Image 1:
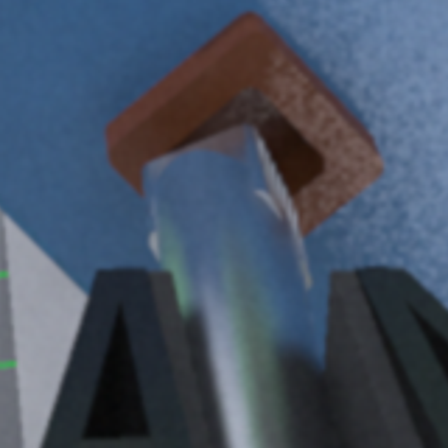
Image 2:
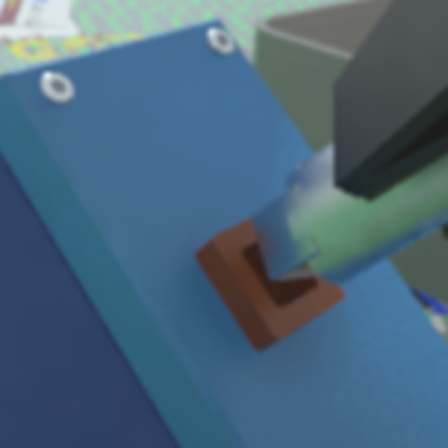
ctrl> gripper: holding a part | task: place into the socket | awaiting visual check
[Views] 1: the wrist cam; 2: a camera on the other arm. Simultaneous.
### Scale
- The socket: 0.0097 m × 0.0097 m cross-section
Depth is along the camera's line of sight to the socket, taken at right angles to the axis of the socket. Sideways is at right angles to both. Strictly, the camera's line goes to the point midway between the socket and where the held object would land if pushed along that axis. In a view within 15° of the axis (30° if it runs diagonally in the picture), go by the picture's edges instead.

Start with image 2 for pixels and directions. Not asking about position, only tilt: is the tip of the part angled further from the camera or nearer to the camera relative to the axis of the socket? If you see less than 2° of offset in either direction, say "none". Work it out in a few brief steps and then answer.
If it were straight, the part would be seen about 48° from end-on
It's seen about 43° from end-on
Its rear end leans 48 - 43 = 5° nearer to the camera, so its tip points further from the camera
Answer: Further
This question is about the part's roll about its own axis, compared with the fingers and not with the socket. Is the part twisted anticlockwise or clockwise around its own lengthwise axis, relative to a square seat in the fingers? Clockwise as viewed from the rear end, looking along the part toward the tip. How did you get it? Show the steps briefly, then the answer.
Across its tip, its midline runs from (275, 213) to (296, 276)
Square in the fingers, that would run from (288, 216) to (283, 275)
So it's rolled about 27° anticlockwise
Answer: Anticlockwise
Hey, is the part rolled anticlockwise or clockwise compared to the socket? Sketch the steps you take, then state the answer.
Across its tip, its midline runs from (275, 213) to (296, 276)
Matched to the socket, that would run from (268, 215) to (303, 274)
So it's rolled about 17° clockwise
Answer: Clockwise
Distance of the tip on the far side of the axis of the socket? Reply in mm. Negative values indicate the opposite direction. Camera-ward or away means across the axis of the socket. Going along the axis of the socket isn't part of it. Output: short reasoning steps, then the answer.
Image 2: tip at (286, 245), socket at (280, 267)
Image 1: tip at (218, 189), socket at (245, 162)
Let g be the gap along the axis, d the offset away from image 2's camera, and s the offset downward in image 2
s ≈ -1.9 mm
In image 2 it looks 2.4 mm out along the axis: 0.72 g + 0.69 d + 0.01 s = 2.4
In image 1 it looks 1.6 mm out along the axis: 0.42 g - 0.5 d + 0.76 s = 1.6
Solving: g = 5.1 mm, d = -1.8 mm
Answer: -1.8
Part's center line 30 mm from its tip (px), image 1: (260, 429)
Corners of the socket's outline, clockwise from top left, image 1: (159, 158), (252, 81), (332, 166), (239, 240)
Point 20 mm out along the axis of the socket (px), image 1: (275, 277)
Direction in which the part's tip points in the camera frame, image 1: [0.02, -0.40, 0.92]
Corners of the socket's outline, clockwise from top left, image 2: (238, 249), (282, 227), (321, 285), (278, 310)
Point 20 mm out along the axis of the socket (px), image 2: (374, 196)
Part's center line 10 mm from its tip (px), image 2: (332, 216)
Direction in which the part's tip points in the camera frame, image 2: [-0.47, 0.42, 0.78]
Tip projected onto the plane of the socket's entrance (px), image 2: (264, 261)
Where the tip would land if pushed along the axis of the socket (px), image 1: (212, 162)
